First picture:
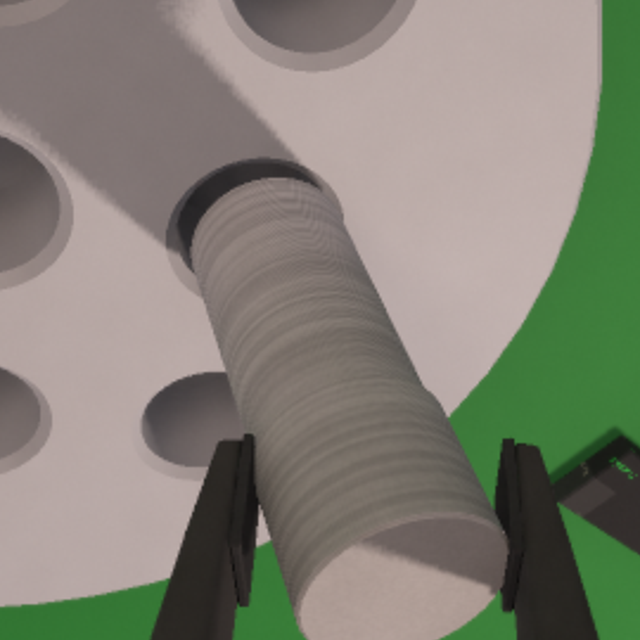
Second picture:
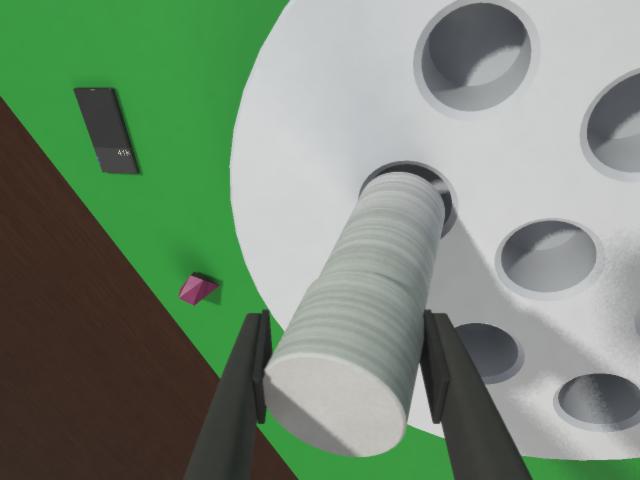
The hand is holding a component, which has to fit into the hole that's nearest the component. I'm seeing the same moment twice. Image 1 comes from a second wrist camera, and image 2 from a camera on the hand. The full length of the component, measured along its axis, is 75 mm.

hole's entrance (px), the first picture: (256, 237)
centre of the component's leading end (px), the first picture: (268, 246)
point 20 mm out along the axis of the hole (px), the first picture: (278, 312)
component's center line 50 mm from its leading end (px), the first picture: (350, 452)
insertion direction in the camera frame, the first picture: [-0.23, -0.73, 0.64]
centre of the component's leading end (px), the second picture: (400, 211)
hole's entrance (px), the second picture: (406, 206)
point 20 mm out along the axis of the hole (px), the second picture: (398, 241)
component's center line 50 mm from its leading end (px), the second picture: (361, 320)
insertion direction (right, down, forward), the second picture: [0.26, -0.54, 0.80]
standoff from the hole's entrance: 3.0 mm
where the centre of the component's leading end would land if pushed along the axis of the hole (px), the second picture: (402, 206)
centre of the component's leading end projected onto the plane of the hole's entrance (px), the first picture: (265, 236)
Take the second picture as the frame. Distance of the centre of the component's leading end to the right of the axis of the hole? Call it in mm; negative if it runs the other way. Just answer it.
-1.5
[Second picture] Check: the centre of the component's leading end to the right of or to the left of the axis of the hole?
left
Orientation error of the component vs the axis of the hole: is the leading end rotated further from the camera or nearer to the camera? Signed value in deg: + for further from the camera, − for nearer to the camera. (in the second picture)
-1
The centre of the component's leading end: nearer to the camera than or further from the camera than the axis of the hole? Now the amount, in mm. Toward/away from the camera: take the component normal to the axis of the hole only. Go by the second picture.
further, 0.3 mm
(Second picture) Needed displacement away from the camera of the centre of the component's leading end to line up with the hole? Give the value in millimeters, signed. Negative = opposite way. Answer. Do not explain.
-0.3
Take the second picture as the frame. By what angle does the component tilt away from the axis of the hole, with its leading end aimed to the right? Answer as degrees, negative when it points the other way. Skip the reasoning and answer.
3
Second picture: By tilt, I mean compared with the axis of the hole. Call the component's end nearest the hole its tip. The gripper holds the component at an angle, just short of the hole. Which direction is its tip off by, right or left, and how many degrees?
Right, 3 degrees
